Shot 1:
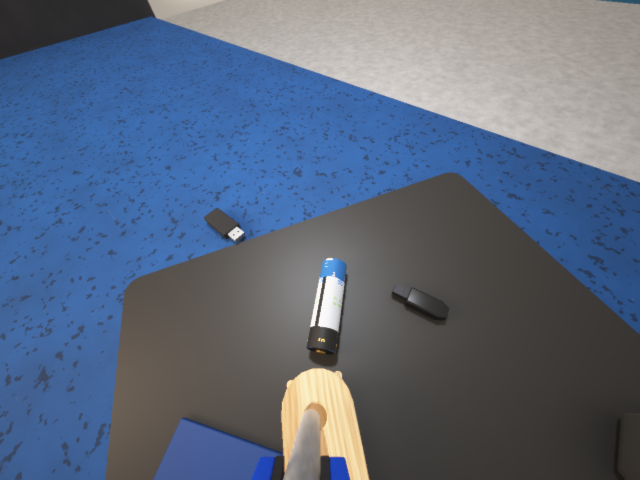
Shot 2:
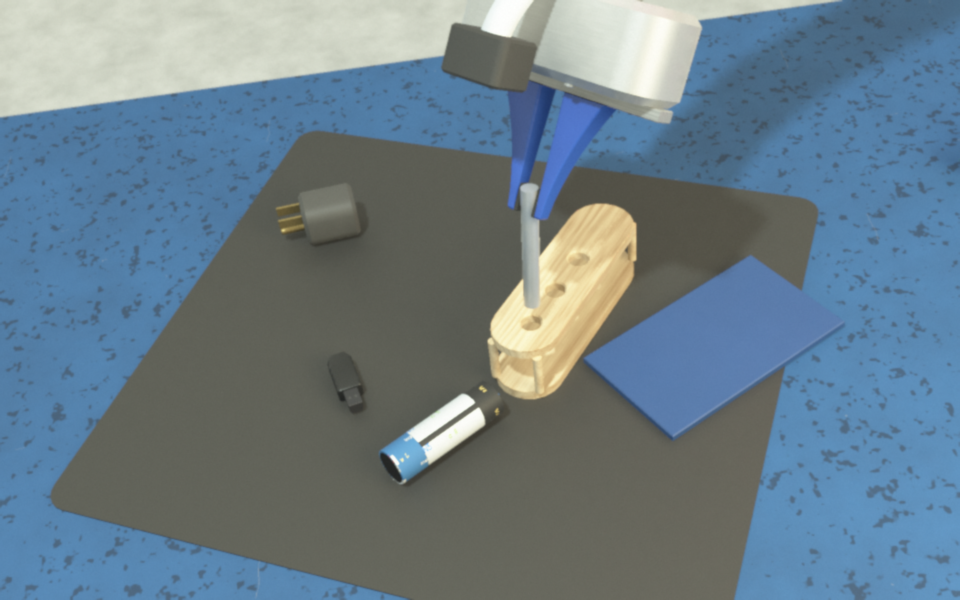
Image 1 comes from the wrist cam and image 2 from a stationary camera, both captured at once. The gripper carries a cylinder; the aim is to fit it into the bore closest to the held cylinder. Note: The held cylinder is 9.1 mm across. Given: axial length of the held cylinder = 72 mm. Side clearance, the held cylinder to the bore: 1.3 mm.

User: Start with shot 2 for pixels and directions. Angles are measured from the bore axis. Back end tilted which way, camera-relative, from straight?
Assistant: Away from the camera.
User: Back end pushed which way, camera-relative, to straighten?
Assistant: Toward the camera.
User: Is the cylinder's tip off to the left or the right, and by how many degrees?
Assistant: The left, 3°
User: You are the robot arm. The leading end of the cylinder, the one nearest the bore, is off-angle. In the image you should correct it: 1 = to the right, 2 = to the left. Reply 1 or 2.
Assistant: 1
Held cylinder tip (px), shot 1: (310, 420)
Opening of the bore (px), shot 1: (315, 417)
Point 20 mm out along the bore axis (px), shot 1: (312, 419)
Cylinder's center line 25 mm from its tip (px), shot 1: (308, 437)
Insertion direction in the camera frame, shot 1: [0.06, 0.56, 0.83]
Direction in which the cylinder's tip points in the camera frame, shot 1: [0.00, 0.44, 0.90]
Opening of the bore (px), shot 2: (530, 322)
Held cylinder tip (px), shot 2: (531, 303)
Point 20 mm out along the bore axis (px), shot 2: (528, 296)
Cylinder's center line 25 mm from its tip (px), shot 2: (531, 265)
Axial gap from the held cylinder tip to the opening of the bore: 14 mm
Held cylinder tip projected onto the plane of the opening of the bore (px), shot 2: (533, 322)
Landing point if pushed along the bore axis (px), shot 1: (313, 418)
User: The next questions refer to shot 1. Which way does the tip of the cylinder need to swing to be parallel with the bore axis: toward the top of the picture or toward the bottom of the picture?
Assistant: Down
